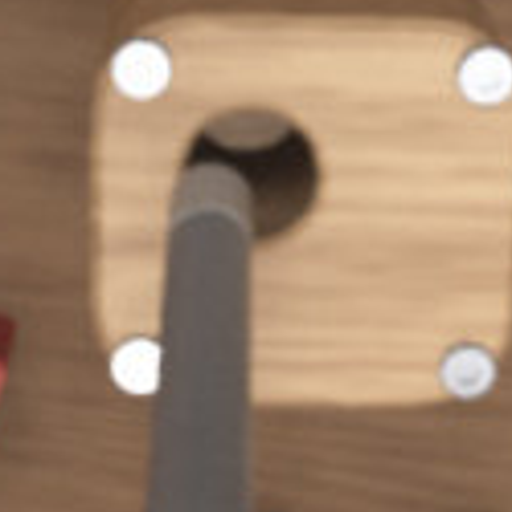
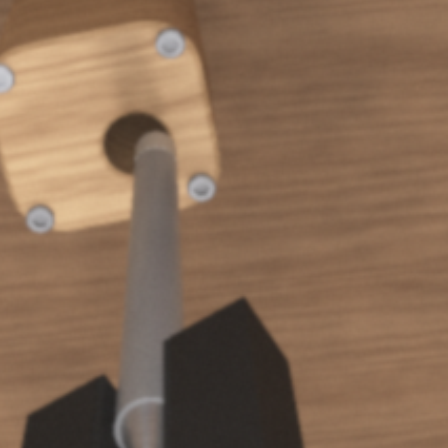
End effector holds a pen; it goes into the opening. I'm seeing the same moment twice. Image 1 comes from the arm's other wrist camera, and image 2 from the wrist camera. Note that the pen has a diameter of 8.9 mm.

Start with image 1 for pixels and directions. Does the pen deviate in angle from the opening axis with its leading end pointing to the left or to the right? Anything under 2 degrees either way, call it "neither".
neither
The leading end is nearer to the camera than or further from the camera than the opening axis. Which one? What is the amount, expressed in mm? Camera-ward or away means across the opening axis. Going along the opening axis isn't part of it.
Further, 0.5 mm
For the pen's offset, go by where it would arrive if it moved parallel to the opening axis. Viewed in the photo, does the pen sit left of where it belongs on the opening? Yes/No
Yes
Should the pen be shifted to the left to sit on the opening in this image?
No
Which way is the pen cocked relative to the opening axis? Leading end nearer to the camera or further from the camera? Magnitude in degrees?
Nearer, 6 degrees
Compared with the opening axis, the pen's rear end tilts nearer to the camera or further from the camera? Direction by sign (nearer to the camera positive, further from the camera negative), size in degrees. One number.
-6
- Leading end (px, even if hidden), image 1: [210, 199]
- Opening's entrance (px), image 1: [251, 178]
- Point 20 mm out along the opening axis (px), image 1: [254, 231]
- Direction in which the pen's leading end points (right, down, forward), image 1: [-0.01, -0.50, 0.86]
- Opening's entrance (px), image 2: [137, 146]
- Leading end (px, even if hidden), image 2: [156, 150]
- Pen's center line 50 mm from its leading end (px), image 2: [154, 230]
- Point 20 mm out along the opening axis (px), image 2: [136, 183]
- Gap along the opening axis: 6.2 mm
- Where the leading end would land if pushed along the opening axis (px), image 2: [156, 139]
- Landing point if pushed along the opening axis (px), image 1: [210, 183]
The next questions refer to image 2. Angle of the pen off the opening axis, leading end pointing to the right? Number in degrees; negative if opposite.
1
